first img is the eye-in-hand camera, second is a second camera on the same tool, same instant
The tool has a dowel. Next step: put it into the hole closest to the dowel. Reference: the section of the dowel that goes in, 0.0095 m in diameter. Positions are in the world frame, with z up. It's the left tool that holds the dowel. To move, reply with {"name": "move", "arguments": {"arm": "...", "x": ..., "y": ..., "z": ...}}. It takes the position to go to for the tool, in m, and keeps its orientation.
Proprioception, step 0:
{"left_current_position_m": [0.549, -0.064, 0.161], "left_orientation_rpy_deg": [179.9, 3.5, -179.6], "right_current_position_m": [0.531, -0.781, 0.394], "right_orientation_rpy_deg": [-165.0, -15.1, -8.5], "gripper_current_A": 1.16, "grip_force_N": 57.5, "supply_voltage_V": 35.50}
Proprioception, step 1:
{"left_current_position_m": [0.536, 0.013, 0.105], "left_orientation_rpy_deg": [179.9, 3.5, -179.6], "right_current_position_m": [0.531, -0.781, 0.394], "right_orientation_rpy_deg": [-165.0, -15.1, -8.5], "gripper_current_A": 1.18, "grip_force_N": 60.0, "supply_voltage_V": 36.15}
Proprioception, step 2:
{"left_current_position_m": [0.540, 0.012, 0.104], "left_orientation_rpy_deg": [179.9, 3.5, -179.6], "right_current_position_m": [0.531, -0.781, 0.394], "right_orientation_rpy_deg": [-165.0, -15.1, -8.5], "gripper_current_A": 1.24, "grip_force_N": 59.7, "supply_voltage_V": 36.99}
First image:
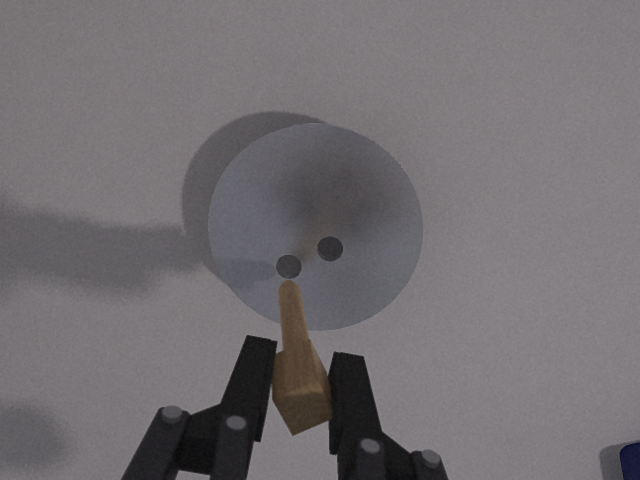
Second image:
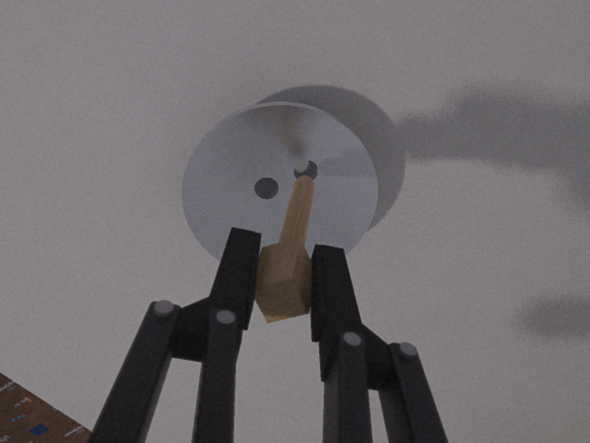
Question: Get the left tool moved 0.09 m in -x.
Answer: {"name": "move", "arguments": {"arm": "left", "x": 0.450, "y": 0.012, "z": 0.104}}

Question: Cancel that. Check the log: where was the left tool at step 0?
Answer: [0.549, -0.064, 0.161]

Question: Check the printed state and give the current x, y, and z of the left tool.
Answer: [0.540, 0.012, 0.104]

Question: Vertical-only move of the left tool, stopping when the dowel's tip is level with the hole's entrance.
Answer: {"name": "move", "arguments": {"arm": "left", "x": 0.540, "y": 0.012, "z": 0.088}}
